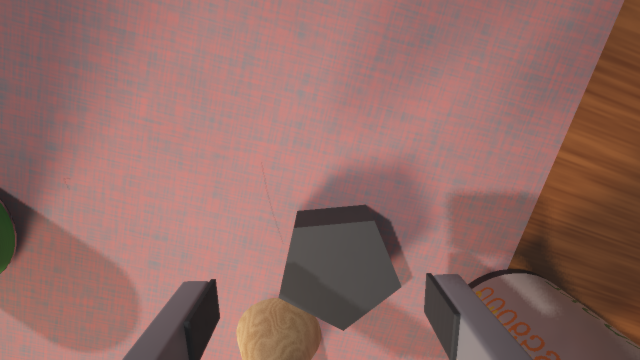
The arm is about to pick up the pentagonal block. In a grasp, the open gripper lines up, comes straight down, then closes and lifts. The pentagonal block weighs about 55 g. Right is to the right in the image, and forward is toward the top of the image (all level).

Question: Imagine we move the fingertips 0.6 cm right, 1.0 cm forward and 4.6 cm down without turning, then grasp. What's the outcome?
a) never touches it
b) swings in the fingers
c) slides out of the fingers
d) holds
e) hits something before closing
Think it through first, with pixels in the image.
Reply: Open fingertips: (259, 221) and (404, 217)
Their height above the table: 2.0 cm
Way in: clear.
The fingers overlap it by 0.5 cm from their tips.
Width at the pads: 4.1 cm
Once gripped, the pads press on it about 20° from head-on.
Weight: about 55 g
Center of mass: (336, 261), 2.4 cm horizontally from the middle of where it's gripped
The pads can hold that.
Answer: d
